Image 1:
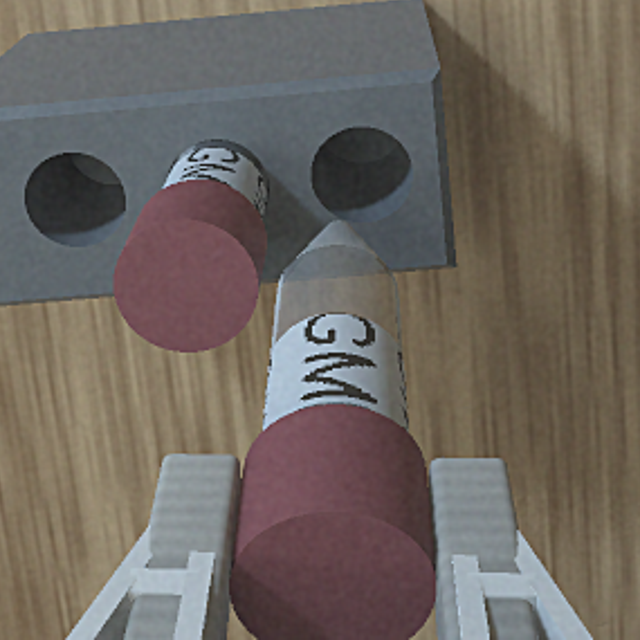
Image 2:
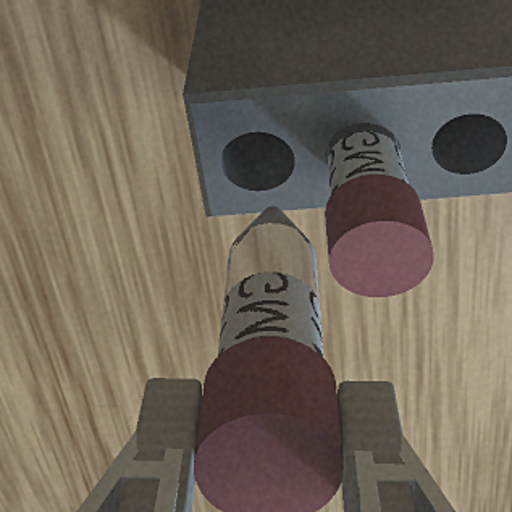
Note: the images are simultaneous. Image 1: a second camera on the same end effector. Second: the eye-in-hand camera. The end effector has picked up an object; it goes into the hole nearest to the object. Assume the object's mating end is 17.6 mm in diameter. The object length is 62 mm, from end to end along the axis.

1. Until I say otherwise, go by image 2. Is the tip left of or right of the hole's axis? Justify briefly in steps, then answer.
Tip at (272, 214), hole at (257, 162)
Gap along the axis ≈ 19.8 mm
Pushed straight in, it lands at (273, 158)
Its miss has a component of 15.1 px right
Scale that way ≈ 4.08 px/mm
Offset = 15.1 / 4.08 = 3.7 mm
=> Right
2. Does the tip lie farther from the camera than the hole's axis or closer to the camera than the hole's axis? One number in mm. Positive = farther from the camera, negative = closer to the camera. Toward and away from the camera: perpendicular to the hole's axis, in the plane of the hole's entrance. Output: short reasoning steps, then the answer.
Image 2: tip at (272, 214), hole at (257, 162)
Image 1: tip at (338, 232), hole at (361, 175)
Let g be the gap along the axis, d the offset away from image 2's camera, and s the offset to the right in image 2
s ≈ 3.7 mm
In image 2 it looks 11.3 mm out along the axis: 0.62 g + 0.78 d - 0.01 s = 11.3
In image 1 it looks 8.9 mm out along the axis: 0.39 g - 0.92 d - 0.03 s = 8.9
Solving: g = 20.0 mm, d = -1.3 mm
=> -1.3
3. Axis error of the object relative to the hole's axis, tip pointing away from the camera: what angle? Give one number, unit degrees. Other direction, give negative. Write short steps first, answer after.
Tip at (272, 214)
50 mm back along its center line: (269, 399)
If it were straight, that would be at (272, 431)
The difference has a component of 28.6 px closer to the camera
At about 3.98 px/mm, that's 28.6 / 3.98 = 7.2 mm
Its tail end leans asin(7.2 / 50) = 8° that way, so its tip points farther from the camera
=> 8
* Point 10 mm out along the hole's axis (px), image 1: (362, 199)
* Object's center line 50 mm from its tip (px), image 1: (334, 491)
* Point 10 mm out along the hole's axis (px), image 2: (257, 189)
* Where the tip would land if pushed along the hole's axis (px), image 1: (340, 181)
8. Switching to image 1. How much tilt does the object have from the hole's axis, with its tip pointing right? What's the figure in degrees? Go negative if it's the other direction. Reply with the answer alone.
-1
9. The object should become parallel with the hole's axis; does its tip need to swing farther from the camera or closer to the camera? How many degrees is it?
Farther, 8°
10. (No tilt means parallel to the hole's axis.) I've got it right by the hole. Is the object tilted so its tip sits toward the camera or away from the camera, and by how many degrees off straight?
Tip toward the camera, 8°
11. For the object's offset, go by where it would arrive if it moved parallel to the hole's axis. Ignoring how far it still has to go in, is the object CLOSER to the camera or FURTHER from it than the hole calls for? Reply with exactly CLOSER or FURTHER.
FURTHER
